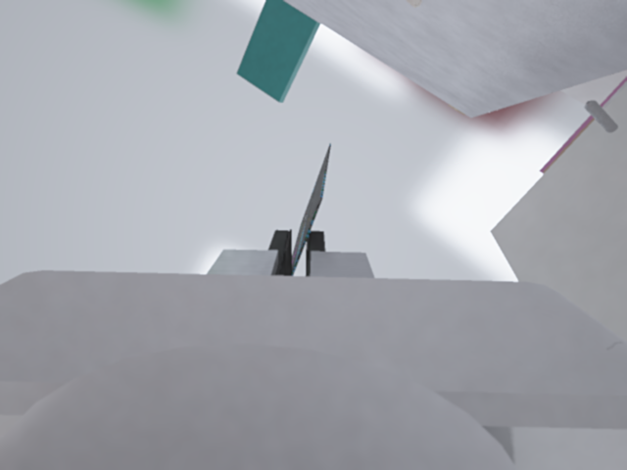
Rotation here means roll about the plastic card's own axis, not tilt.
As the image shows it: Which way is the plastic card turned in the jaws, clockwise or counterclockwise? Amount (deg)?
18° clockwise
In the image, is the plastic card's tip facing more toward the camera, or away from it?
Away
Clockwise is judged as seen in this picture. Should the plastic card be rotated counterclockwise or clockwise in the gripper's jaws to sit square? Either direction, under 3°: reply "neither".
Counterclockwise
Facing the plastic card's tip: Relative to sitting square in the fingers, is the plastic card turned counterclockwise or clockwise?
Counterclockwise
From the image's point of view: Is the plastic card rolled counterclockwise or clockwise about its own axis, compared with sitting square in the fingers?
Clockwise
